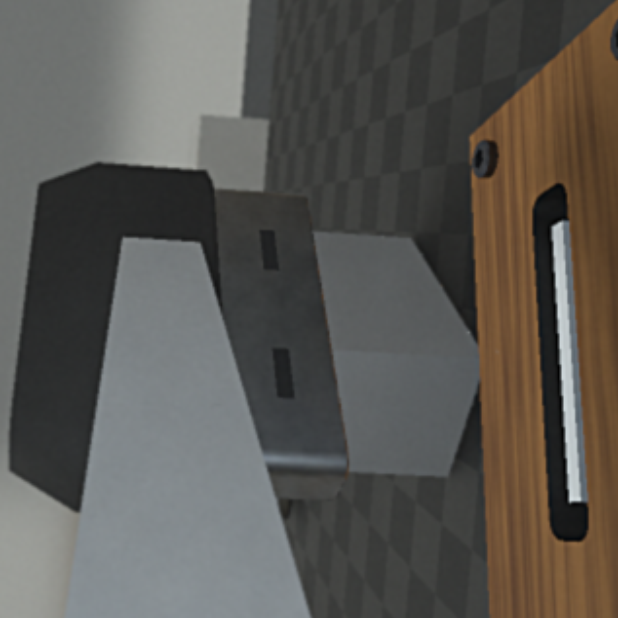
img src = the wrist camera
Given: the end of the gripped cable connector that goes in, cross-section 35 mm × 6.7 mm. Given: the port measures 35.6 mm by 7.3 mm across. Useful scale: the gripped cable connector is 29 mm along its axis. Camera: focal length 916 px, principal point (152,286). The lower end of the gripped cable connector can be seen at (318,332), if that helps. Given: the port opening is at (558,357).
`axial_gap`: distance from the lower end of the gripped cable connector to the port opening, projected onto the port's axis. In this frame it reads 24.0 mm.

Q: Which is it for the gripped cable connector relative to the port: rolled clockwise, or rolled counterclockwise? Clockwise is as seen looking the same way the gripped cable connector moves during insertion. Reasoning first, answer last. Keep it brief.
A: Across its leading end, its midline runs from (300,209) to (342,490)
Matched to the port, that would run from (318,167) to (318,512)
So it's rolled about 27° counterclockwise
So: Counterclockwise
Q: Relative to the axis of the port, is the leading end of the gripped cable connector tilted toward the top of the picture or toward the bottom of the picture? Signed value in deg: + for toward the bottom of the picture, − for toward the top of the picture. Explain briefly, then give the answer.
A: Leading end at (318,332)
20 mm back along its center line: (118,319)
If it were straight, that would be at (118,319)
The difference has a component of 0.0 px toward the bottom of the picture
At about 10.19 px/mm, that's 0.0 / 10.19 = 0.0 mm
Its rear end leans asin(0.0 / 20) = 0° that way
So: 0
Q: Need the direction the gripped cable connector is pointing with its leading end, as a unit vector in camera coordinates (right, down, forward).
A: [1.00, 0.06, 0.07]
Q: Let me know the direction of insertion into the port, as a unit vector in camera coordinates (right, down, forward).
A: [1.00, 0.06, 0.07]
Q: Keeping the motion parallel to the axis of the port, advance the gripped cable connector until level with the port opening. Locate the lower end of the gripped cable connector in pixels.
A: (549,346)
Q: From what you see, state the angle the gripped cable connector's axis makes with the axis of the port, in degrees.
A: 0°
